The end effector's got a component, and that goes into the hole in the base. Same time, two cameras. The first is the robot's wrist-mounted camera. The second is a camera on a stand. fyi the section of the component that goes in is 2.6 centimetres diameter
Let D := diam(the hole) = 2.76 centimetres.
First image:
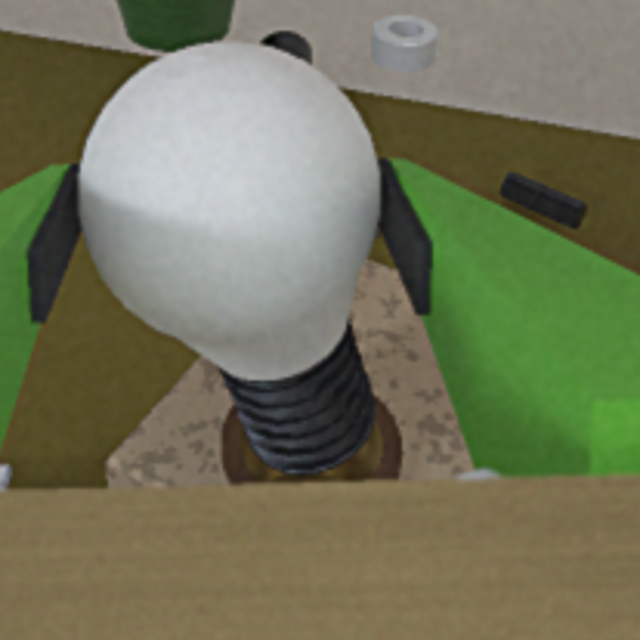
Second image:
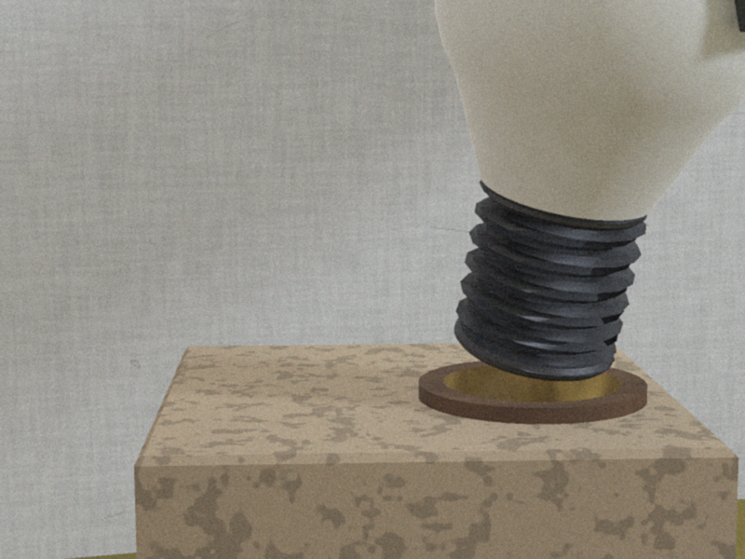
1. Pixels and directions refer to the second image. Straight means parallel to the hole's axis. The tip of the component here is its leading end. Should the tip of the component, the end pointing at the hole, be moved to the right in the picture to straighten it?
Yes
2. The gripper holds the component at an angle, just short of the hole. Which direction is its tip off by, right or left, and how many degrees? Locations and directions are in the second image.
Left, 10.4 degrees
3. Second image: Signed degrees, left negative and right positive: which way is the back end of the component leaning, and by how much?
+10.4°
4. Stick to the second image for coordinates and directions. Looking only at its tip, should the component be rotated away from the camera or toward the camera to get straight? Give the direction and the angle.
Toward the camera, 11.8°
